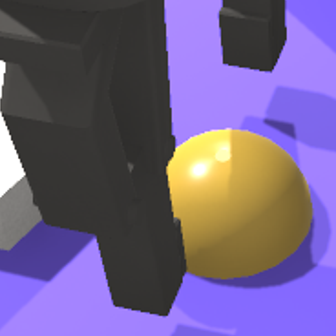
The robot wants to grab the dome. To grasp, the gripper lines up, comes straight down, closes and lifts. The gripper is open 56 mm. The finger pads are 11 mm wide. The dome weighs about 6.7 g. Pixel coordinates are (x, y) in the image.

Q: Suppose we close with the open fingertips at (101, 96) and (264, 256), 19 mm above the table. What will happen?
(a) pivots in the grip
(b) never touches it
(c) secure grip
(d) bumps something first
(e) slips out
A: b
